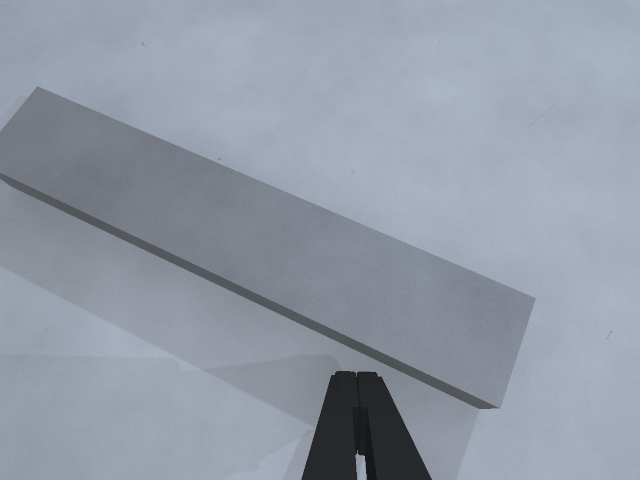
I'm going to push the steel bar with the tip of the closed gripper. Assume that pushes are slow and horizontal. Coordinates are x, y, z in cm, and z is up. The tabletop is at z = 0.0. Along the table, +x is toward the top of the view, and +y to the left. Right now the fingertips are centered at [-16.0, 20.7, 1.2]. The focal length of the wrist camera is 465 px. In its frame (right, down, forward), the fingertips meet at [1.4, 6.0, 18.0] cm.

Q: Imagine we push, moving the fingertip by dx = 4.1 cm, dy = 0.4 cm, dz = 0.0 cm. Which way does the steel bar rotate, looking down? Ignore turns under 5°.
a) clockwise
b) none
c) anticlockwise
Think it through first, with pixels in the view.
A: The push goes from [355, 393] to [344, 289].
In the view, it goes mostly up.
The center of mass is at [242, 235].
The push's line passes right of the center of mass.
Pushing up, right of the center of mass, turns it counterclockwise.
Answer: c
